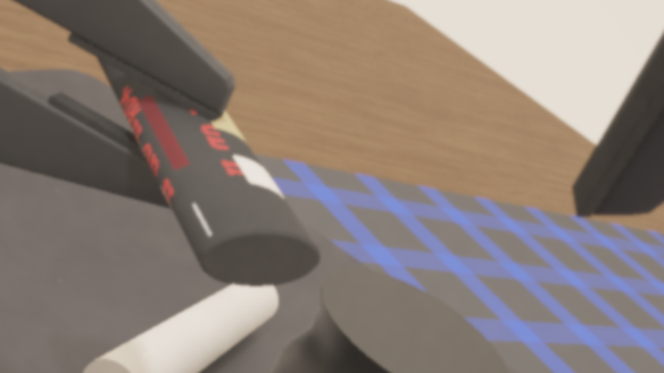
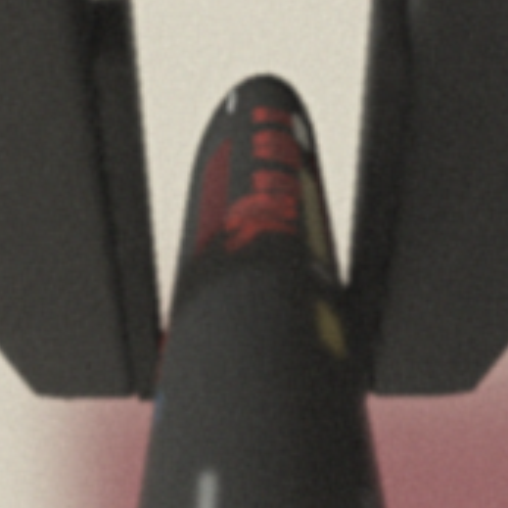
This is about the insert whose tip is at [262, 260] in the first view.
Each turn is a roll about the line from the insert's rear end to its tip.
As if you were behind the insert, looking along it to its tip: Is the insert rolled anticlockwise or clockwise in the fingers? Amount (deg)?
8° clockwise

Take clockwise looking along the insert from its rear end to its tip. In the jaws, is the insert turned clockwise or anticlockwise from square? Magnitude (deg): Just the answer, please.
8° clockwise

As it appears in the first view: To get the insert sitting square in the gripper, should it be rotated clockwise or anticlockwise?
Clockwise

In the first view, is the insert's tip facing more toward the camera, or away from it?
Toward
